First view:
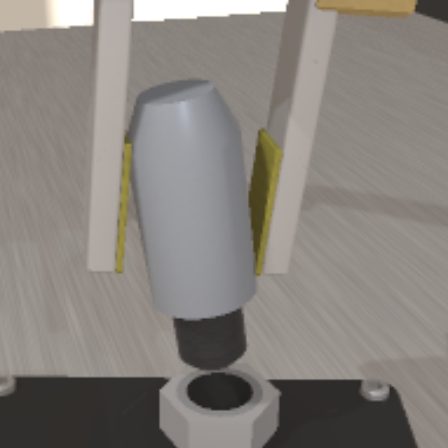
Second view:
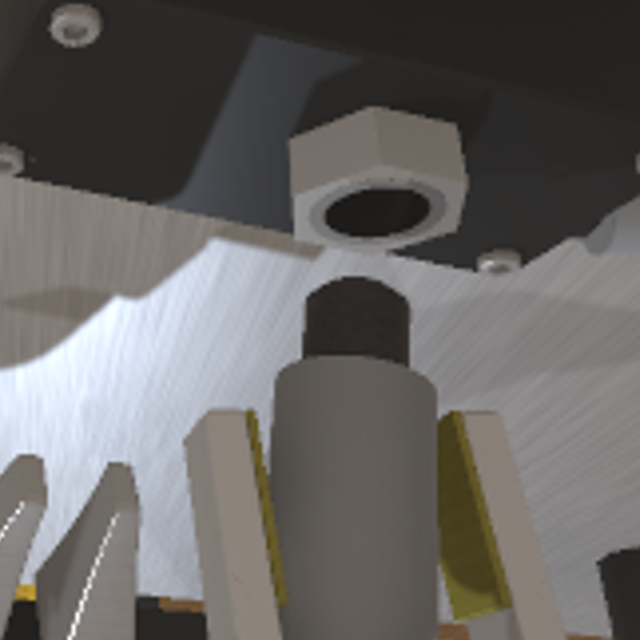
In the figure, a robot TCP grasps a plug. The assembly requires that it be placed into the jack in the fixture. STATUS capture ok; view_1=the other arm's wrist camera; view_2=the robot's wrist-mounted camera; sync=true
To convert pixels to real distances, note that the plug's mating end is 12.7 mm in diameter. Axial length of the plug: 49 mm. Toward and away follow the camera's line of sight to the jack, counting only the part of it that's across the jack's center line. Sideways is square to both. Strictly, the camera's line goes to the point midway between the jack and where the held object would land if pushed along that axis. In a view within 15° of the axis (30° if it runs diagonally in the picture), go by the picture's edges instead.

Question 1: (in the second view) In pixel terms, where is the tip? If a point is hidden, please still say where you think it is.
(357, 293)

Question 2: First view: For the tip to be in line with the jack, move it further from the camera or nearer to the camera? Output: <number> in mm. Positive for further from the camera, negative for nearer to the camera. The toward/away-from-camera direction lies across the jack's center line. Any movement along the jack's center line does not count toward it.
4

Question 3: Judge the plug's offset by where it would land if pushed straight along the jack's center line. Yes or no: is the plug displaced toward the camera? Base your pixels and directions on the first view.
Yes

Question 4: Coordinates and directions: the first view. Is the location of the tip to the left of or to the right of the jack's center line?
Left

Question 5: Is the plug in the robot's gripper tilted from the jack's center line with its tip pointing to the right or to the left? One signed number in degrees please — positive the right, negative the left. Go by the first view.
8

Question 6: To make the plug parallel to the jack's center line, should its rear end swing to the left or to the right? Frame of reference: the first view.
Right

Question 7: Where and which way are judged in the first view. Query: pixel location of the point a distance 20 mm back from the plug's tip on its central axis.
(199, 261)

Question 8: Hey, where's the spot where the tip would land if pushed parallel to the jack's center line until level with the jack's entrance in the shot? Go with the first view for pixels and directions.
(212, 403)

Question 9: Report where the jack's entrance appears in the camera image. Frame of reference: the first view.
(219, 391)

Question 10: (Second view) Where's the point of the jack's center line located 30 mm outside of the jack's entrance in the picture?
(405, 426)

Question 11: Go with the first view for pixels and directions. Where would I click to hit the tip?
(213, 357)

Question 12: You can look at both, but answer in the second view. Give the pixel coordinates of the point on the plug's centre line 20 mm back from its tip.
(352, 433)

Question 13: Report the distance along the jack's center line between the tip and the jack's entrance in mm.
10 mm

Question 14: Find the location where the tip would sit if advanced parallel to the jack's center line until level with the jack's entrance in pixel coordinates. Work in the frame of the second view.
(349, 226)

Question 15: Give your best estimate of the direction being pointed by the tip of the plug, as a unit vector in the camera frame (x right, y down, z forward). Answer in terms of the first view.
[0.17, 0.83, 0.53]

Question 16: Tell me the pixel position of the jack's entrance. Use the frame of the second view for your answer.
(376, 213)
